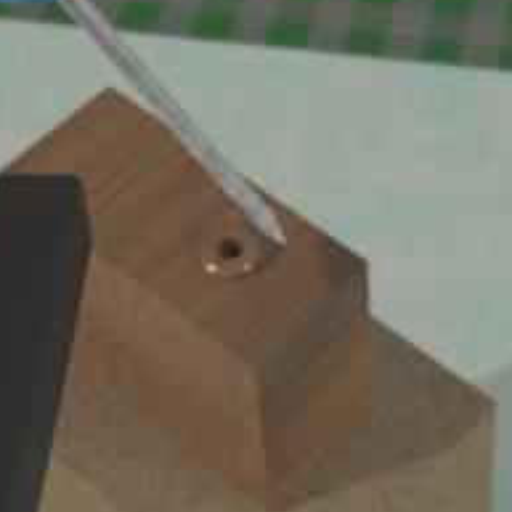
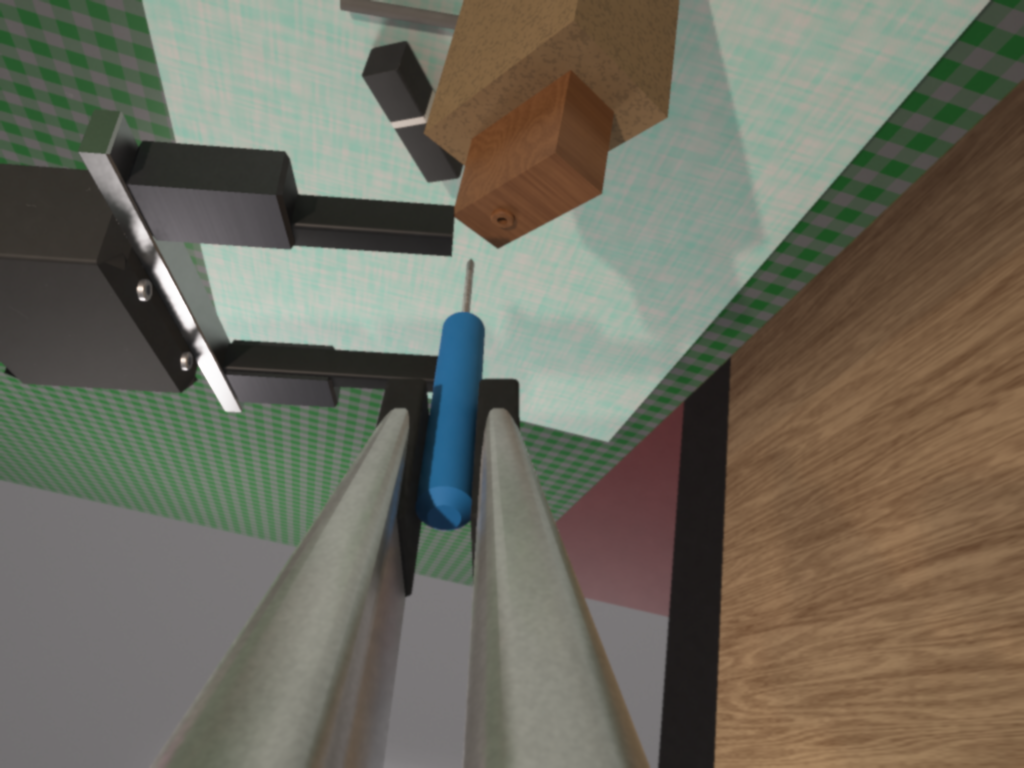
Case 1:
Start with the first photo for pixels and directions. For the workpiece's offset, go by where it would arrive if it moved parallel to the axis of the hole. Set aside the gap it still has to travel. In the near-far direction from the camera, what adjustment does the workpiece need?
Move it farther from the camera.
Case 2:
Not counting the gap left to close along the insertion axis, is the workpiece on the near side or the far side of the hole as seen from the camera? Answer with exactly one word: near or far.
near
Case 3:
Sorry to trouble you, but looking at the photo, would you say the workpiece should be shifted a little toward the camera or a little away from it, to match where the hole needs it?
away
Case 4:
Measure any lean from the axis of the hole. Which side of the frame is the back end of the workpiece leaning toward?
Left
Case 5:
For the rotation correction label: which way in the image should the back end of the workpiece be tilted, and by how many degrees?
Right, 28°
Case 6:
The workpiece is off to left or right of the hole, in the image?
Right
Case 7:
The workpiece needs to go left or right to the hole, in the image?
Left
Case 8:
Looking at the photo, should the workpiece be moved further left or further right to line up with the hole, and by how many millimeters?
Further left, 5.1 mm
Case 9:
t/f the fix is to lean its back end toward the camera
true
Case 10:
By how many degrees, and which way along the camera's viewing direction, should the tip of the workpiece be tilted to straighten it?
12° away from the camera
